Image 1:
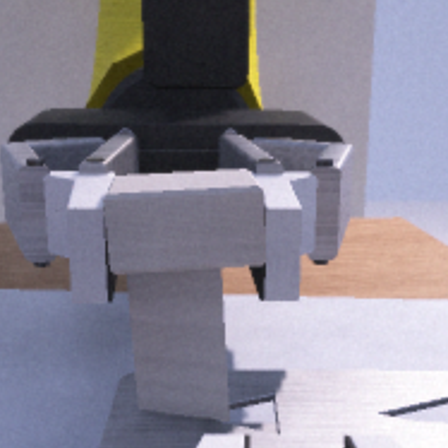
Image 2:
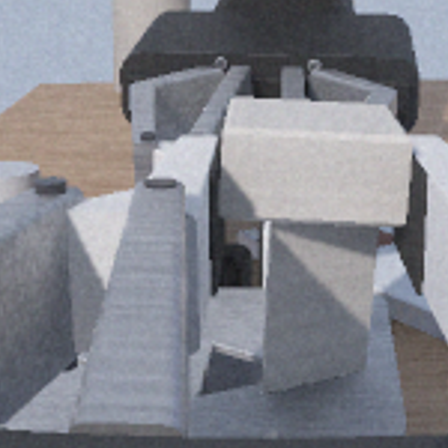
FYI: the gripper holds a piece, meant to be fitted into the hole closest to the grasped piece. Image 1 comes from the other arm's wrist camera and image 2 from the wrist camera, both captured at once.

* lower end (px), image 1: (197, 407)
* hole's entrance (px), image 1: (244, 412)
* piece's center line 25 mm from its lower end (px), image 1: (190, 300)
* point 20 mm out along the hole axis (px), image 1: (245, 328)
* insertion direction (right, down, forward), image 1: [-0.01, 0.93, 0.37]
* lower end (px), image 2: (296, 369)
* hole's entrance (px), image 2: (242, 368)
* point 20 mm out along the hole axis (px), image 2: (241, 274)
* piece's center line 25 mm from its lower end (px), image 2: (305, 250)
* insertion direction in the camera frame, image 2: [0.00, 0.99, 0.17]
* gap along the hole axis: 1 mm
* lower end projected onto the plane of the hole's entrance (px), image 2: (296, 373)
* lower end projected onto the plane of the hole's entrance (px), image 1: (197, 410)
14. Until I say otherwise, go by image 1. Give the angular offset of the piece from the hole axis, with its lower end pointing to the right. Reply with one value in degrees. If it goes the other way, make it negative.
3
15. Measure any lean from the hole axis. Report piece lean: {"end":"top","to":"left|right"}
{"end":"top","to":"left"}
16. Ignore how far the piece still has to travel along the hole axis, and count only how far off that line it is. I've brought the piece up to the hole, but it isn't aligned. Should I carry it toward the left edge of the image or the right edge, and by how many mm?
The right edge, 11 mm
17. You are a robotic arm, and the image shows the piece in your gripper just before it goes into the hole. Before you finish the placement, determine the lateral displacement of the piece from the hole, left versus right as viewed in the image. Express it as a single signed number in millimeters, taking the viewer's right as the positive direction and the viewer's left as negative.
-11 mm
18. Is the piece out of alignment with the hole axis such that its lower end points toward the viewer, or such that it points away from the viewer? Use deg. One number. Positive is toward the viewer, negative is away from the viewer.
1
